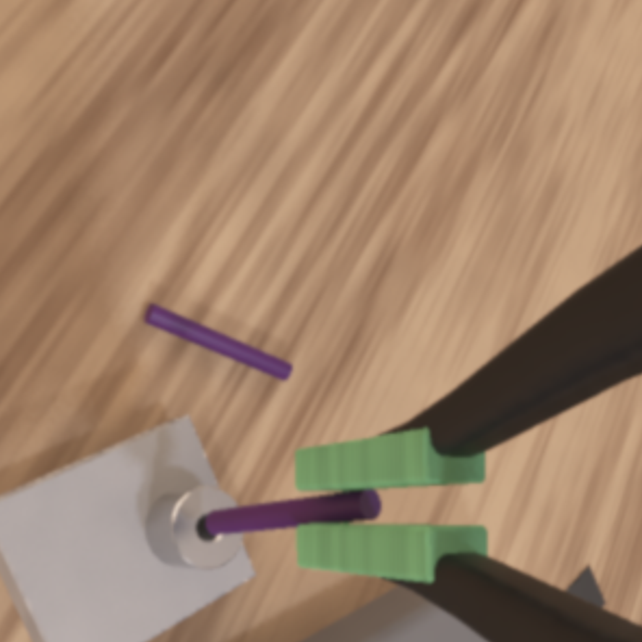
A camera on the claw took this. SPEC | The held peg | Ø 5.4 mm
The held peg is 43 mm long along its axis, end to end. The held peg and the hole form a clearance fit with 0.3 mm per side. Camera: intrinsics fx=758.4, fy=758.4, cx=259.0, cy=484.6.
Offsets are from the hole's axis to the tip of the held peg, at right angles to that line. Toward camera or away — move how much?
3 mm away from the camera.
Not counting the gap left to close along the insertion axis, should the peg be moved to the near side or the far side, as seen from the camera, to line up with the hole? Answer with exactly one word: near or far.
far
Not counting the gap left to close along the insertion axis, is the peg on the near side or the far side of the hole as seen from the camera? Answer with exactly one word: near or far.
near
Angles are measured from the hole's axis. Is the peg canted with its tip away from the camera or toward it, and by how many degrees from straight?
Tip toward the camera, 8°
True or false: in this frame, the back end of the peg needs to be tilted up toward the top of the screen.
False
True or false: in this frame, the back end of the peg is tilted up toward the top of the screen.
True
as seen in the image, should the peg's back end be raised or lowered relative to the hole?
it should be lowered.
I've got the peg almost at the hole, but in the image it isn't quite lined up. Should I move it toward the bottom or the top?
bottom
